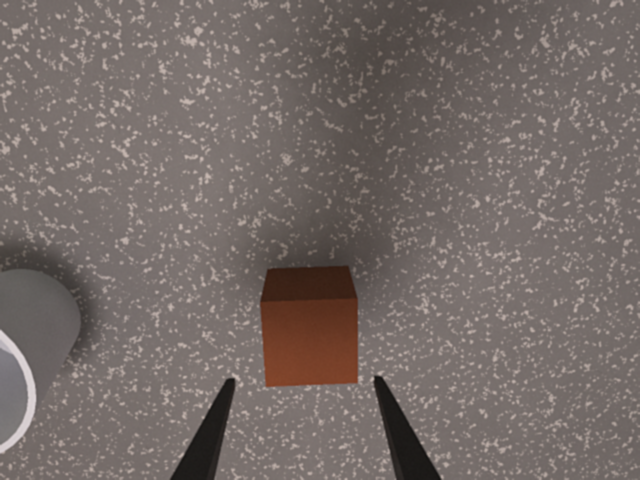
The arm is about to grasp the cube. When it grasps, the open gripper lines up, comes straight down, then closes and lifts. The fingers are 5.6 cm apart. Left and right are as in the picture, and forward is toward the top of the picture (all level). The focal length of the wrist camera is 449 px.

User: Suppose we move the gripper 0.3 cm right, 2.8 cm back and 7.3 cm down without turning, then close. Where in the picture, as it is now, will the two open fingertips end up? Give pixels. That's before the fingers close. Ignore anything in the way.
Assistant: [261, 350] and [358, 349]

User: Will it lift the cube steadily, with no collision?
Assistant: Yes
